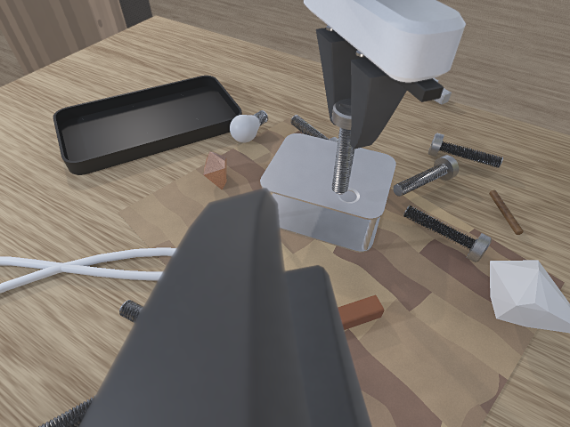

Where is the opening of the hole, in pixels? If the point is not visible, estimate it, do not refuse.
x=348, y=195

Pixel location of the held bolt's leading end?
x=339, y=189

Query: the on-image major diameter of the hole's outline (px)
17 px

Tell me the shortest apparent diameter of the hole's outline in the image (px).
12 px

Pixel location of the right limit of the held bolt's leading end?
x=347, y=190

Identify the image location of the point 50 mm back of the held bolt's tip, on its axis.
x=348, y=130

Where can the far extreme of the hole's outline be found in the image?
x=349, y=189

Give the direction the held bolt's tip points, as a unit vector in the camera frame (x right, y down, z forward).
[-0.01, 0.69, 0.73]

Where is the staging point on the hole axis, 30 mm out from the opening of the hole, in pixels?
x=354, y=165

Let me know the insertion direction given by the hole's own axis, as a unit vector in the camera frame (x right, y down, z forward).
[-0.02, 0.66, 0.75]

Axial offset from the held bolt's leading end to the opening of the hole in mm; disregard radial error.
12 mm

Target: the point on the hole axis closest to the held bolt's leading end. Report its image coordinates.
x=350, y=183

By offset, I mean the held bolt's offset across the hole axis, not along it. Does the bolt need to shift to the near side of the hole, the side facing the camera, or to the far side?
far

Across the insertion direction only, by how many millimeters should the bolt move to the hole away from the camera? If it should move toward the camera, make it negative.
+8 mm

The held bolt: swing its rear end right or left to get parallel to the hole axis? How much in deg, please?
Right, 1°

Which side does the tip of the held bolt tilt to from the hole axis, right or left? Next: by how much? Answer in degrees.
Right, 1°

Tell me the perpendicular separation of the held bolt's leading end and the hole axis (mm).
11 mm

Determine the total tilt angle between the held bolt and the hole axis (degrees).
2°
